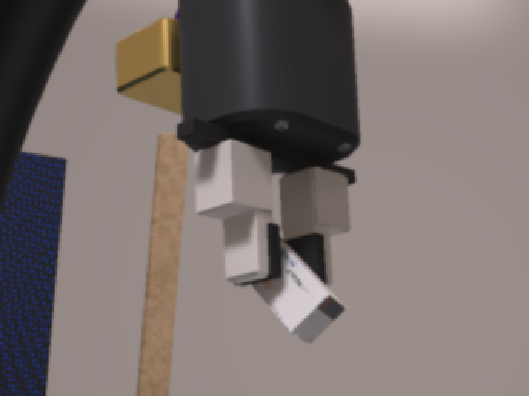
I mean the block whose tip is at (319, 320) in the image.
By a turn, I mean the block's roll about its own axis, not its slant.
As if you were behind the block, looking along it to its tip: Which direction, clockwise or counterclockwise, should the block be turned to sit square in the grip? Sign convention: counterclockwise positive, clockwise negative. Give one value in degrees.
-20
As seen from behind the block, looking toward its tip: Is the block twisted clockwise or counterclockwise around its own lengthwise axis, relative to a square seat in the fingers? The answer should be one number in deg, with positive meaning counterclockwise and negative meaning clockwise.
20
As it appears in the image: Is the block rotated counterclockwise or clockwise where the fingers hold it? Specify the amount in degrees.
20° clockwise
